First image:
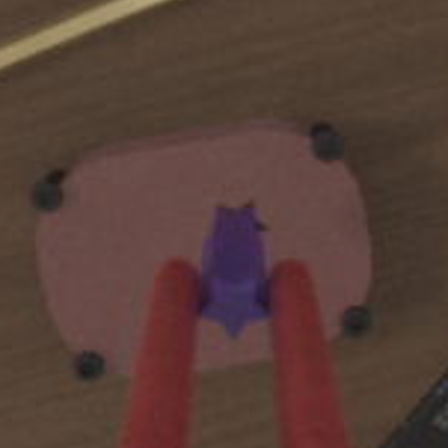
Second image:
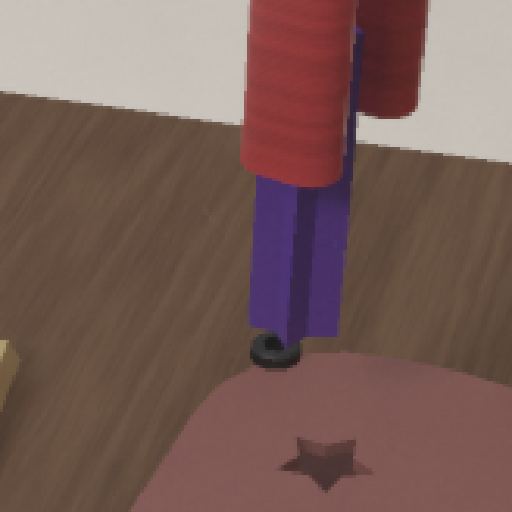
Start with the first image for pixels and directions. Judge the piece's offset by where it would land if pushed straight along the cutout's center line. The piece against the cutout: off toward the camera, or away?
toward the camera
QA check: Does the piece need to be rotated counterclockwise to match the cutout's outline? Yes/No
Yes
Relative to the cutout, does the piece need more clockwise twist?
No.
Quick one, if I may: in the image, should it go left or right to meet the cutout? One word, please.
right
